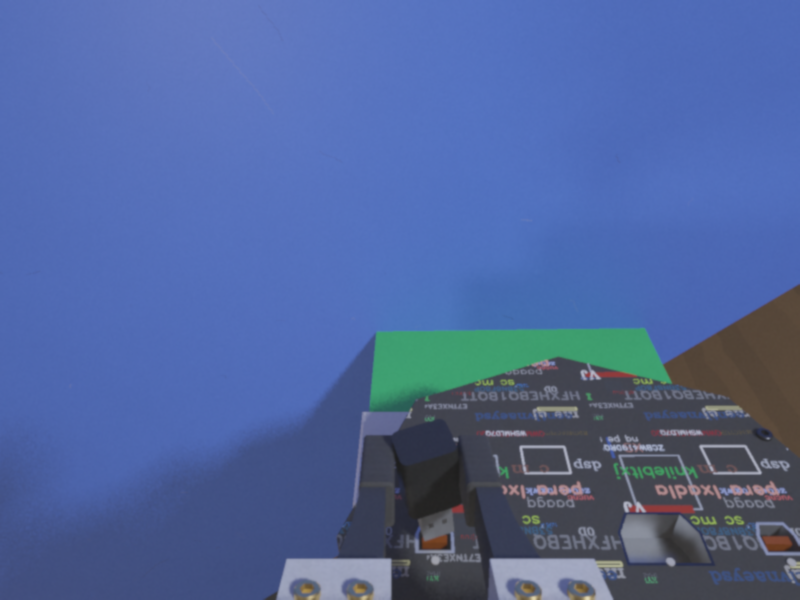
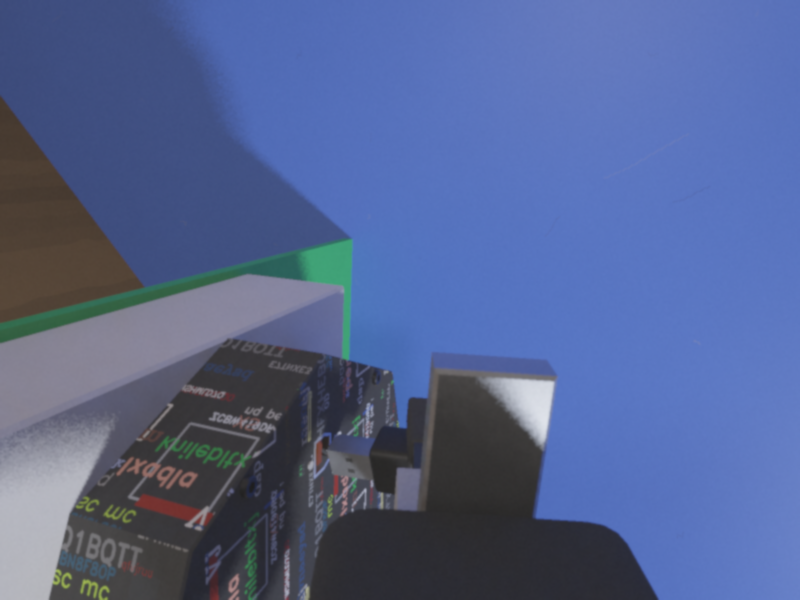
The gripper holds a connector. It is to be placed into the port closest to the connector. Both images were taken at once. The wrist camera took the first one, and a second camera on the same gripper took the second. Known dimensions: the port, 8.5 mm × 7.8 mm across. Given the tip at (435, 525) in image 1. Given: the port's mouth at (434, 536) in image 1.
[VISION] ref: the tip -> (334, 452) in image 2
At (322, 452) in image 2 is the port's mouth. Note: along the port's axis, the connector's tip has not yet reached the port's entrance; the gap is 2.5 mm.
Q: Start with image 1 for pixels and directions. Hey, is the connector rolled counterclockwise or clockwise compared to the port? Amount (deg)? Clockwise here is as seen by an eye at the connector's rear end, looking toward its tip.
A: 18° counterclockwise

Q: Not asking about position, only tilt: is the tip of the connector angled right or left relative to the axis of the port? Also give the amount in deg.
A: 5° right

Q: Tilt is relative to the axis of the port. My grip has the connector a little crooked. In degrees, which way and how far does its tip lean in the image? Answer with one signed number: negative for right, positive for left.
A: -5°

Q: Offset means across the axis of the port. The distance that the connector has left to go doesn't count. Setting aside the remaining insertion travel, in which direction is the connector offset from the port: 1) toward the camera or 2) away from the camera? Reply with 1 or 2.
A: 2

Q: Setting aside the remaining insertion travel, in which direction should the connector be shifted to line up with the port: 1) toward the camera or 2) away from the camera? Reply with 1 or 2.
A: 1
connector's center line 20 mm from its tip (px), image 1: (428, 475)
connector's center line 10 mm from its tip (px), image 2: (371, 457)
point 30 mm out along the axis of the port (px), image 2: (438, 478)
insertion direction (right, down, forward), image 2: [-0.94, -0.12, 0.32]
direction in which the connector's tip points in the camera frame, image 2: [-0.94, -0.04, 0.33]
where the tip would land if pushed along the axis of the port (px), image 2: (325, 450)
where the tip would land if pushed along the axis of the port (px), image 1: (435, 530)
